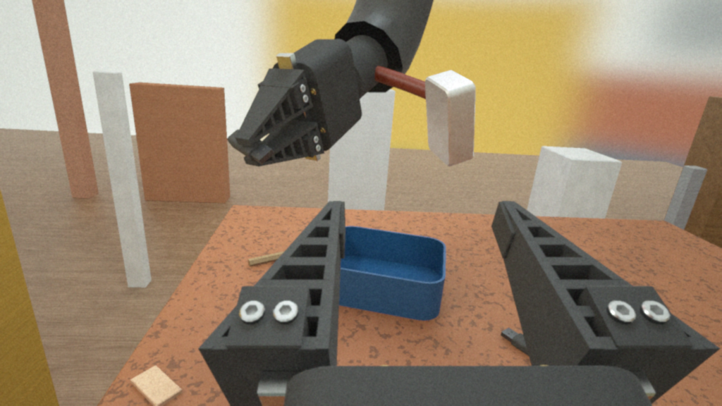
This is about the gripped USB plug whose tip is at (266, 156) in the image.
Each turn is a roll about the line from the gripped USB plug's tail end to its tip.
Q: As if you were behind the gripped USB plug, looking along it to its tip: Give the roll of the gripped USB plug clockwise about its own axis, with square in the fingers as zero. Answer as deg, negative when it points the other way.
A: 15

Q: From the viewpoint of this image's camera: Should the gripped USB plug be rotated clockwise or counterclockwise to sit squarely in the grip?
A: Clockwise

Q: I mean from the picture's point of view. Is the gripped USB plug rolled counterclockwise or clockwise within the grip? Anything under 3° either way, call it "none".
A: Counterclockwise
